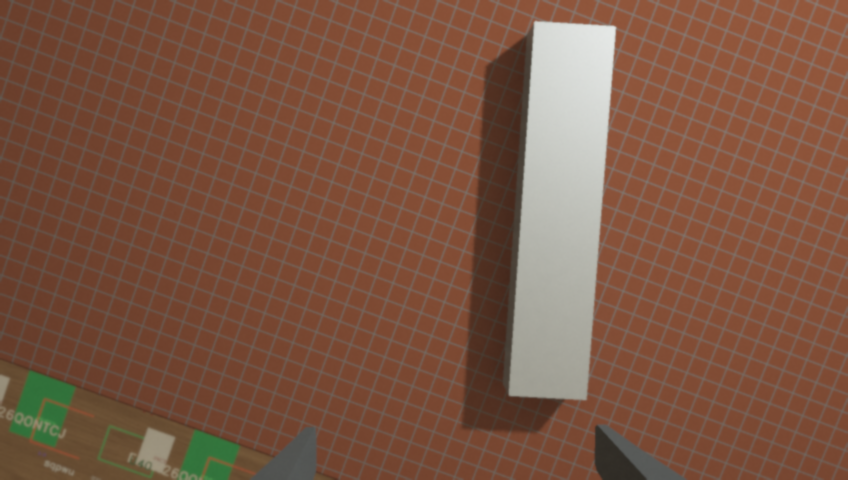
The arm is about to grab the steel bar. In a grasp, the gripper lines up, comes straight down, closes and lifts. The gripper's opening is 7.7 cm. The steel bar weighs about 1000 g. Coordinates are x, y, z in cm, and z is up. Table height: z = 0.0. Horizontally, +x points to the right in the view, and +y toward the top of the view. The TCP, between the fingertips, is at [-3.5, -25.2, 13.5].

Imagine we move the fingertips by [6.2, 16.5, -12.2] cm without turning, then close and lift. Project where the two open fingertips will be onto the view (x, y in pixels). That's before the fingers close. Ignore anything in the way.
[487, 6] and [644, 6]

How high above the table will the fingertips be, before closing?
1.3 cm

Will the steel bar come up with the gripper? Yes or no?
No
